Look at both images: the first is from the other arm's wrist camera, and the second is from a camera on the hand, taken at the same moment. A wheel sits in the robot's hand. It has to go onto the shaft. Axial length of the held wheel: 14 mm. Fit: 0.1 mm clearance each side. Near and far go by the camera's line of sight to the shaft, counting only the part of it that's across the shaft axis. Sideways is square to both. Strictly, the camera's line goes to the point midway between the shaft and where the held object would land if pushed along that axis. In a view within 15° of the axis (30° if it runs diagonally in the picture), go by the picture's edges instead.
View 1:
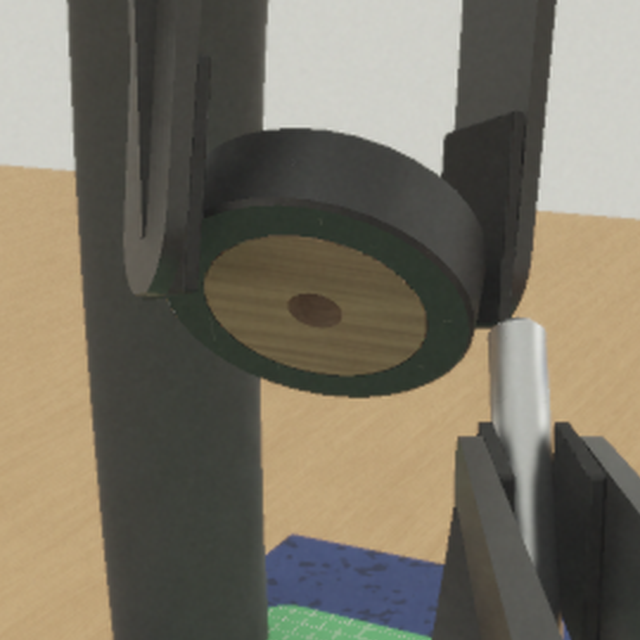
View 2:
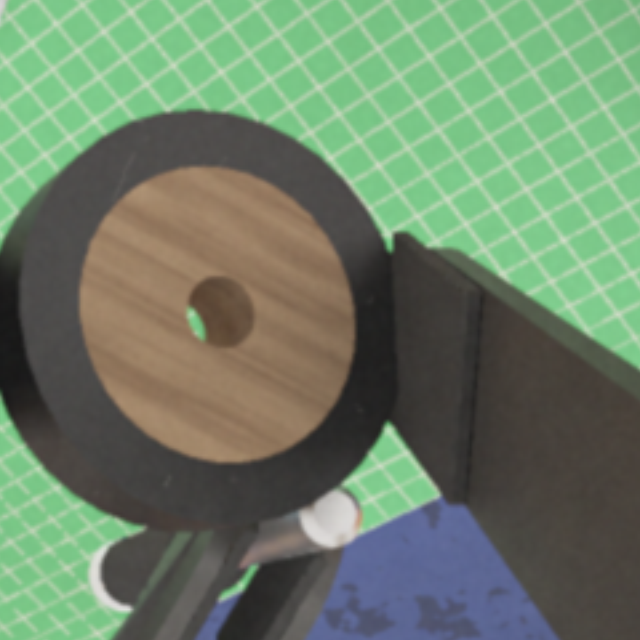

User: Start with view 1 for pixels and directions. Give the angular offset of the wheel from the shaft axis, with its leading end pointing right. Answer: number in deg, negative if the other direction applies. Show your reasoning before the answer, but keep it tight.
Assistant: Leading end at (315, 310)
10 mm back along its center line: (327, 259)
If it were straight, that would be at (316, 256)
The difference has a component of 11.2 px right
At about 6.37 px/mm, that's 11.2 / 6.37 = 1.8 mm
Its tail end leans asin(1.8 / 10) = 10° that way, so its leading end points left
=> -10
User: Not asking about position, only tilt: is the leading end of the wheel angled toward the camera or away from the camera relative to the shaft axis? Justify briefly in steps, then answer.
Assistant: Leading end at (315, 310)
10 mm back along its center line: (327, 259)
If it were straight, that would be at (316, 256)
The difference has a component of 2.7 px away from the camera
At about 3.68 px/mm, that's 2.7 / 3.68 = 0.7 mm
Its tail end leans asin(0.7 / 10) = 4° that way, so its leading end points toward the camera
=> Toward
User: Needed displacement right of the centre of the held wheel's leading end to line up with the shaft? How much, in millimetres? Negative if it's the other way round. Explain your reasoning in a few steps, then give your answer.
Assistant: Leading end at (315, 310), shaft at (516, 327)
Gap along the axis ≈ 9.1 mm
Pushed straight on, it lands at (313, 362)
Its miss has a component of 202.8 px left
Scale that way ≈ 6.77 px/mm
Offset = 202.8 / 6.77 = 30.0 mm
=> 30.0
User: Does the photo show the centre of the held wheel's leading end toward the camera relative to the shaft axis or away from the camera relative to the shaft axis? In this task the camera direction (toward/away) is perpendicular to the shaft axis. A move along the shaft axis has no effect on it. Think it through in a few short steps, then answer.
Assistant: View 1: leading end at (315, 310), shaft at (516, 327)
View 2: leading end at (172, 334), shaft at (334, 513)
Let g be the gap along the axis, d the offset away from view 1's camera, and s the offset to the right in view 1
s ≈ -29.9 mm
In view 1 it looks 4.4 mm out along the axis: 0.85 g - 0.52 d - 0.05 s = 4.4
In view 2 it looks -12.2 mm out along the axis: 0.34 g + 0.63 d + 0.7 s = -12.2
Solving: g = 8.9 mm, d = 9.0 mm
=> Away
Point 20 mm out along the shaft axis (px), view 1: (511, 212)
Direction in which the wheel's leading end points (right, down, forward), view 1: [-0.18, 0.87, -0.45]
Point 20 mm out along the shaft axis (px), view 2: (391, 496)
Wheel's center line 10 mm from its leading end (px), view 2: (207, 318)
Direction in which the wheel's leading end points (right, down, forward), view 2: [-0.32, 0.18, 0.93]
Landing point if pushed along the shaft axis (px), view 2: (156, 349)
